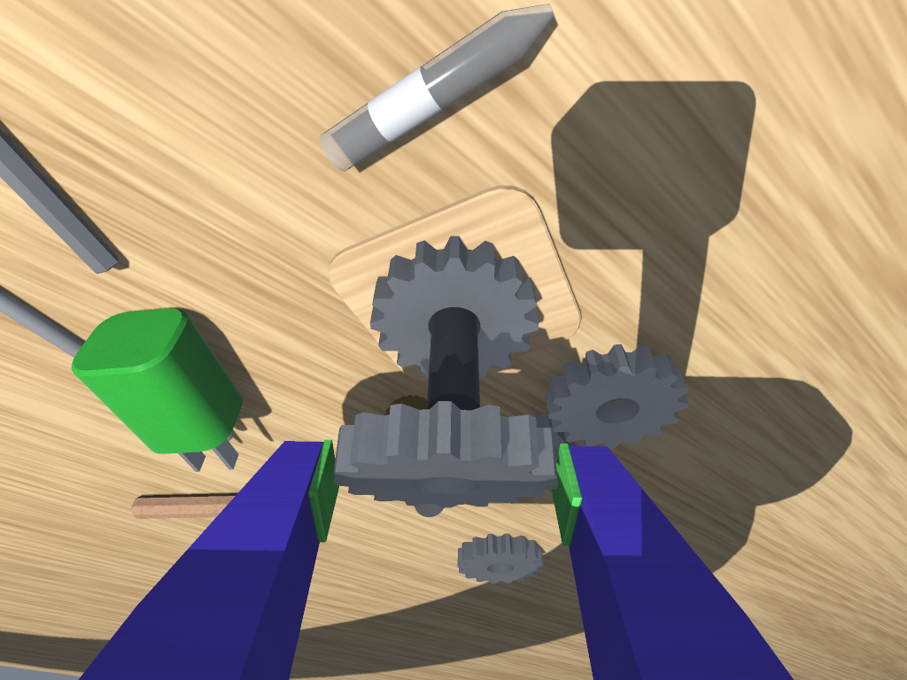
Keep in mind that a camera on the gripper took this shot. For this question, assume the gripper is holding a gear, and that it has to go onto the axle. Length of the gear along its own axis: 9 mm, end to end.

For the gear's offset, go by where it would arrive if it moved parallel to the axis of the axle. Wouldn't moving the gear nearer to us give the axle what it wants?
No
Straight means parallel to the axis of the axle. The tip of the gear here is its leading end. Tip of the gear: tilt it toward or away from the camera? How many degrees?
Away, 15°
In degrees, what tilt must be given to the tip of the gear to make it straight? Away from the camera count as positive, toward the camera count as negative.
+15°
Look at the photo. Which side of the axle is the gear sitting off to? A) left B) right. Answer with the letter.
A
